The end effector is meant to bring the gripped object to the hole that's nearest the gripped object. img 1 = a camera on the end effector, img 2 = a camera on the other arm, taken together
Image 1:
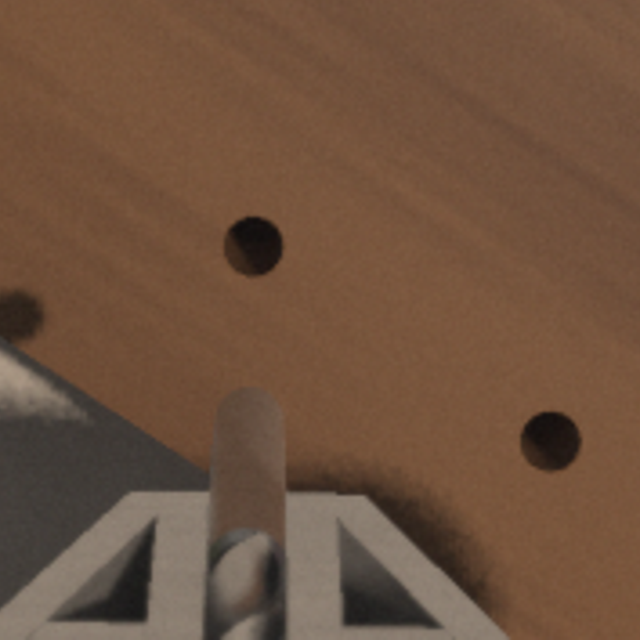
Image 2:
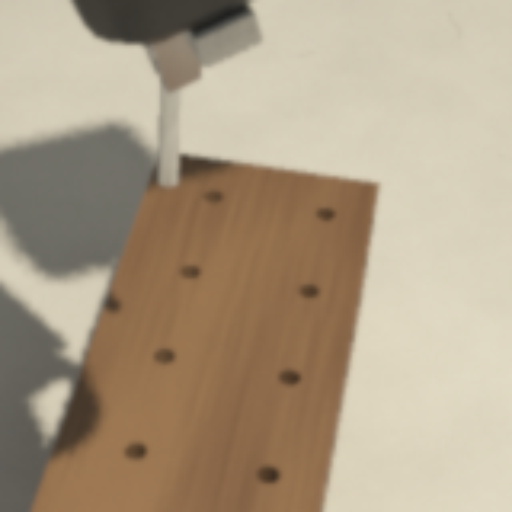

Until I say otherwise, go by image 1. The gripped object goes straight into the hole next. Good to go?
Yes. It's lined up and straight, so guide it straight in.
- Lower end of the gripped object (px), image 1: (249, 419)
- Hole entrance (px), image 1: (253, 246)
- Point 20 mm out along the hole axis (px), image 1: (251, 302)
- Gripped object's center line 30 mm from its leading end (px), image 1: (245, 615)
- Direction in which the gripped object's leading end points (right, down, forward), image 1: [-0.01, 0.02, 1.00]
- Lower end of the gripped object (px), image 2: (168, 181)
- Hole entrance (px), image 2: (164, 355)
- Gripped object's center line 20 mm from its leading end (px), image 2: (169, 99)
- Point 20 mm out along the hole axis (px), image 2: (165, 290)
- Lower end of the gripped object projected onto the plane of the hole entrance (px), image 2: (164, 356)
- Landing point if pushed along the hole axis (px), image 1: (254, 247)
